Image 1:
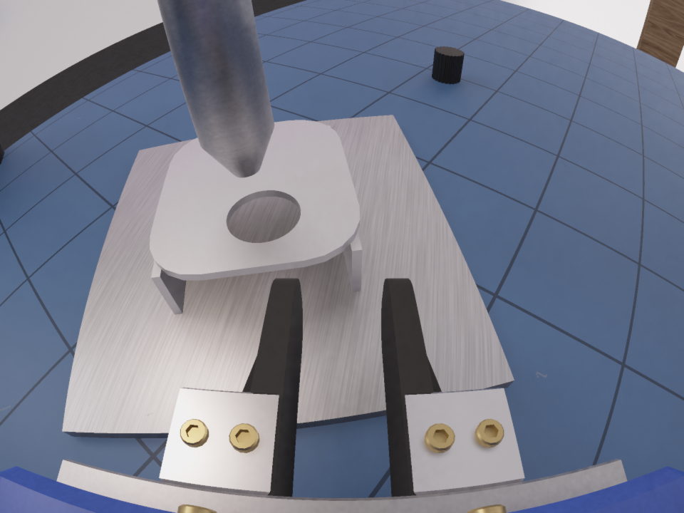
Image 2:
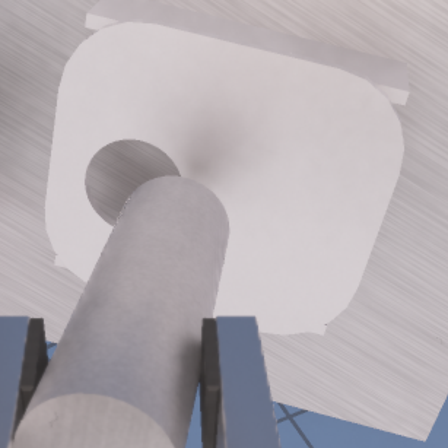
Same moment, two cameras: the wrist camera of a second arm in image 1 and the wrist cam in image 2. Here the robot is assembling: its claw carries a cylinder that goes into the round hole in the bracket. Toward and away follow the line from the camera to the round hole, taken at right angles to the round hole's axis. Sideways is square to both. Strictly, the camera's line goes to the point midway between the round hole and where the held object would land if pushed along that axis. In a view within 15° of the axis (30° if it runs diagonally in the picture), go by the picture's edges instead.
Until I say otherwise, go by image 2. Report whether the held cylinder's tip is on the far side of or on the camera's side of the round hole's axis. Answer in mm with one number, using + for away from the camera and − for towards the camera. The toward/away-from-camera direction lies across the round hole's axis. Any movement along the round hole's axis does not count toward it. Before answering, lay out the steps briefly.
Image 2: tip at [183, 202], round hole at [133, 187]
Image 1: tip at [246, 169], round hole at [263, 214]
Let g be the gap along the axis, d the offset away from image 2's camera, and s the offset to the right in image 2
s ≈ 11.5 mm
In image 2 it looks -2.3 mm out along the axis: 0.46 g + 0.89 d - 0.05 s = -2.3
In image 1 it looks 15.4 mm out along the axis: 0.74 g - 0.24 d + 0.63 s = 15.4
Solving: g = 8.9 mm, d = -6.5 mm
Answer: -6.5
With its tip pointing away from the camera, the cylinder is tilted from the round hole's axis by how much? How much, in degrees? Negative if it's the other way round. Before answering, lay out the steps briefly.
If it were straight, the cylinder would be seen about 27° from end-on
It's seen about 24° from end-on
Its back end leans 27 - 24 = 3° towards the camera, so its tip points away from the camera
Answer: +3
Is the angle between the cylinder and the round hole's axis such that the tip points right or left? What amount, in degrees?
Left, 1°
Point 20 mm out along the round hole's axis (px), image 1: [251, 162]
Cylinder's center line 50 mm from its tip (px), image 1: [208, 15]
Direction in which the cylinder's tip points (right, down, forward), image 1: [0.07, 0.66, 0.75]
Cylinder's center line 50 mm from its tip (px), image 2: [145, 313]
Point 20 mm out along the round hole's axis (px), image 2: [113, 225]
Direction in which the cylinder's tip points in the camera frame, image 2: [0.15, -0.52, 0.84]
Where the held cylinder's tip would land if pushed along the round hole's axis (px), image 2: [189, 186]
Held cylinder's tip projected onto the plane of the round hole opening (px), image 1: [251, 190]
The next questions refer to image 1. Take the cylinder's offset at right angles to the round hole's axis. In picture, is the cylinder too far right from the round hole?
No
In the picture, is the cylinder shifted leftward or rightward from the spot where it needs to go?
It's shifted leftward.
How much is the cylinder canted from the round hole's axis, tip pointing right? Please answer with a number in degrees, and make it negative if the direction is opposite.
+2
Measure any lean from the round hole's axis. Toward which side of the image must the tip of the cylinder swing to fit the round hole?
Left
